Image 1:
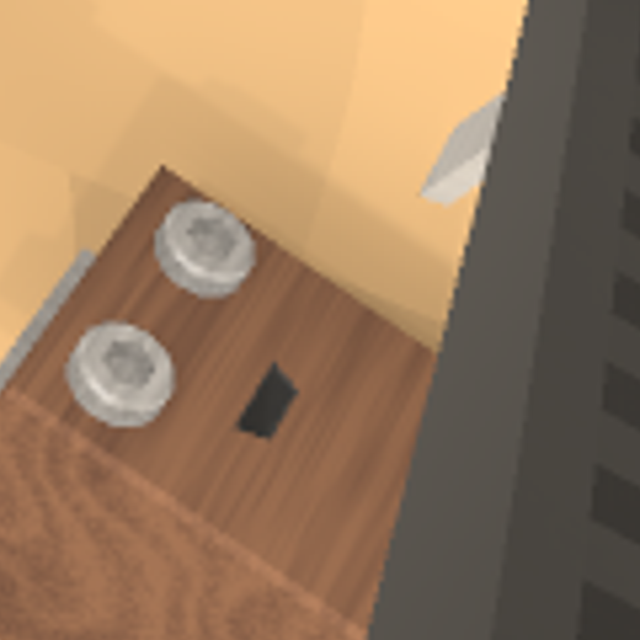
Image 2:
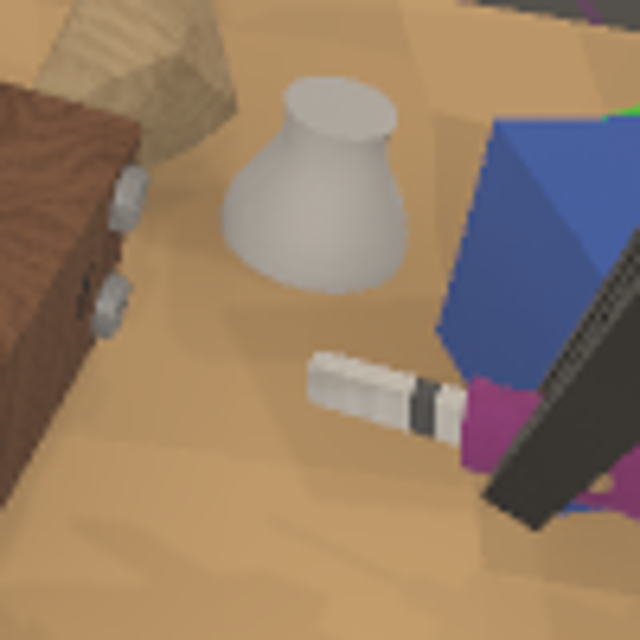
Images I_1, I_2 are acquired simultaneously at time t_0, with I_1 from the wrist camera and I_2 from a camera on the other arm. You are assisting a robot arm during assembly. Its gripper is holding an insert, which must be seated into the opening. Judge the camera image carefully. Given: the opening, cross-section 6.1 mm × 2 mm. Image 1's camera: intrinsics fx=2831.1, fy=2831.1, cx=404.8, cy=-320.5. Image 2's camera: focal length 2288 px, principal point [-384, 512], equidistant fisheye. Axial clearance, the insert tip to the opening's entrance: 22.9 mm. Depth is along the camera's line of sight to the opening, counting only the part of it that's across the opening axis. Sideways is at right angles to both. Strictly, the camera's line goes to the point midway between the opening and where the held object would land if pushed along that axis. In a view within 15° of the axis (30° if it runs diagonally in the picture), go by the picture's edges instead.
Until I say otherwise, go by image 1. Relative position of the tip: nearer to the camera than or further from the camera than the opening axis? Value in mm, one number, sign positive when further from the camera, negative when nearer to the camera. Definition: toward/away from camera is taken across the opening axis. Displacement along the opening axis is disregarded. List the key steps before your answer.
Image 1: tip at [442, 174], opening at [269, 404]
Image 2: tip at [311, 378], opening at [84, 293]
Let g be the gap along the axis, d the offset away from image 1's camera, and s the offset to the right in image 1
s ≈ 0.1 mm
In image 1 it looks 16.7 mm out along the axis: 0.69 g + 0.72 d = 16.7
In image 2 it looks 22.6 mm out along the axis: 0.98 g + 0.09 d - 0.15 s = 22.6
Solving: g = 23.0 mm, d = 1.2 mm
=> 1.2

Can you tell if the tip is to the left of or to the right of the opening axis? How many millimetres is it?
Right, 0.1 mm
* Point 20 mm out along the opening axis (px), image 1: [411, 213]
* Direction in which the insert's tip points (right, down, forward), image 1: [-0.52, 0.49, 0.70]
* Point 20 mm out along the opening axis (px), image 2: [284, 357]
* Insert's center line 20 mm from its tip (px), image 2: [509, 434]
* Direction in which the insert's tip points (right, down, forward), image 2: [-0.77, -0.28, 0.58]
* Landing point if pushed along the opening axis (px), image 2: [82, 304]
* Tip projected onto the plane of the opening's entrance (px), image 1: [279, 394]
